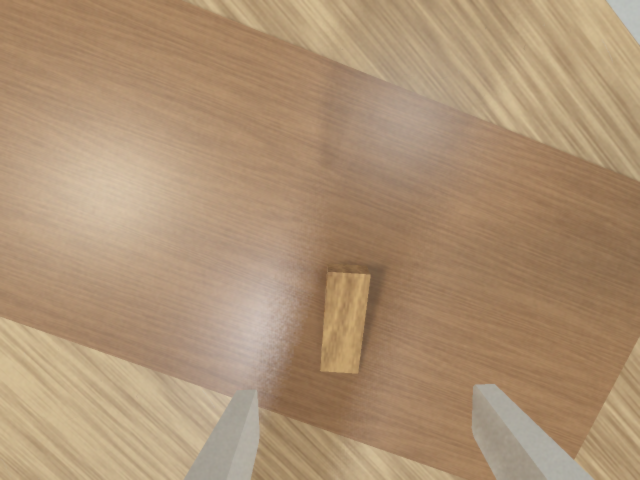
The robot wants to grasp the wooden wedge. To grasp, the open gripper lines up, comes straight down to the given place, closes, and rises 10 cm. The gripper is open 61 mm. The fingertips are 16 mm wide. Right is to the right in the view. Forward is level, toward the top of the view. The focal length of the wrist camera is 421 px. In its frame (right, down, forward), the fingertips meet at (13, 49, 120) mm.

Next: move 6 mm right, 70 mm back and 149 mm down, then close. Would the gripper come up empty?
Yes.

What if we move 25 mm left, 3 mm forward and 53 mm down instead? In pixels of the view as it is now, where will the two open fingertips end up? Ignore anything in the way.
(217, 330) and (367, 327)
